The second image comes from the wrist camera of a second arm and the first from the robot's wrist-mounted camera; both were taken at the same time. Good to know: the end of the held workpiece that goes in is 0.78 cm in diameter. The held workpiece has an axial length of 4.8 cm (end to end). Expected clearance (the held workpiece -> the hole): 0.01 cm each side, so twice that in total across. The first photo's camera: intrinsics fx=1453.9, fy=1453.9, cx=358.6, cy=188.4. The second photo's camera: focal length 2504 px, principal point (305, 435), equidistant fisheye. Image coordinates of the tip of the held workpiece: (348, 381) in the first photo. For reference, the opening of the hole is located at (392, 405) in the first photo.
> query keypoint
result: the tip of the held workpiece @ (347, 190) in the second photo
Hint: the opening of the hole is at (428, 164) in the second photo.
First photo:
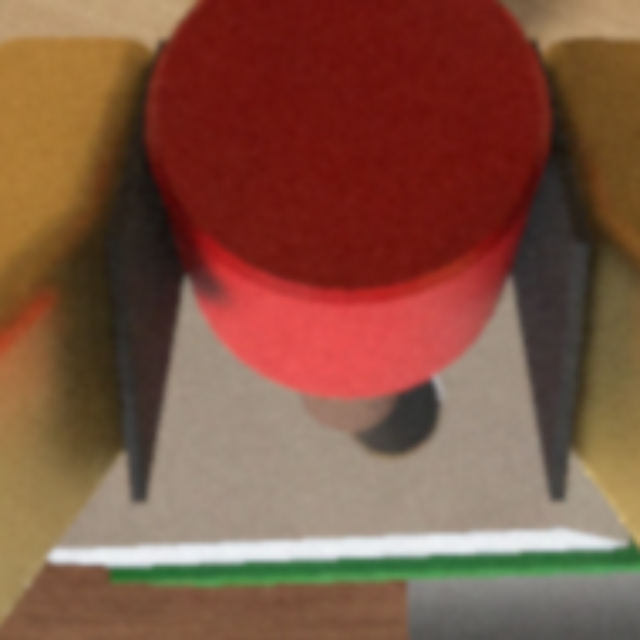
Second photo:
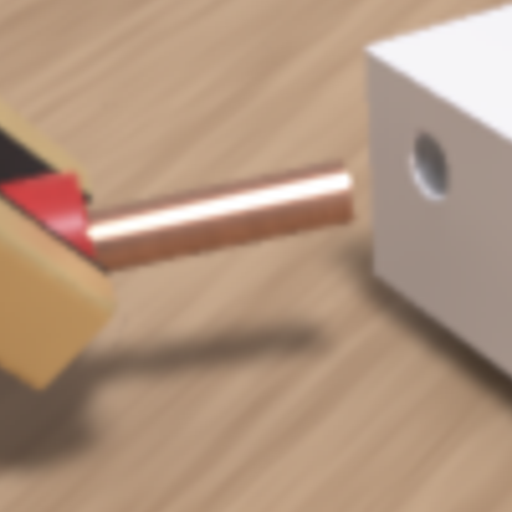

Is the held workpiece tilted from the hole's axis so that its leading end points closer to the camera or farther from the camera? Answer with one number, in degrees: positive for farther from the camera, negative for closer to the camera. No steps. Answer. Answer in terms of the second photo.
-21
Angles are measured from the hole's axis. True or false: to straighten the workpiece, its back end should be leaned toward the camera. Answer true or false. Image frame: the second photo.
true
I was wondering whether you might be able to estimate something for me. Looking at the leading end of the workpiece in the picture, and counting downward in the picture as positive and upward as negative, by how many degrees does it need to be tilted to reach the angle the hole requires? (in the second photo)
-6°
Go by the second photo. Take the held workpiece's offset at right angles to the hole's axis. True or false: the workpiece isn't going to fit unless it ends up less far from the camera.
True
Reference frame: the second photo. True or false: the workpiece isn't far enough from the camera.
False
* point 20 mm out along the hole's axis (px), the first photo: (297, 368)
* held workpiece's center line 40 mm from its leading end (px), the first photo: (348, 179)
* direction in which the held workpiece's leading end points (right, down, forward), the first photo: [-0.01, 0.37, 0.93]
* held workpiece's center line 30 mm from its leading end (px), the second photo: (100, 241)
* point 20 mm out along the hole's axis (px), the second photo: (287, 209)
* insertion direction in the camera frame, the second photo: [0.86, -0.31, 0.41]
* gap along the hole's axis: 11.3 mm
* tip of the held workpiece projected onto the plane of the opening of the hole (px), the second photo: (426, 165)
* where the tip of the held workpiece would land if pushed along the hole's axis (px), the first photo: (398, 400)
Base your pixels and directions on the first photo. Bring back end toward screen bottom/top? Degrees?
Toward screen bottom, 13°
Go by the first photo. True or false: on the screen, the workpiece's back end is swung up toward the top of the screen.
True
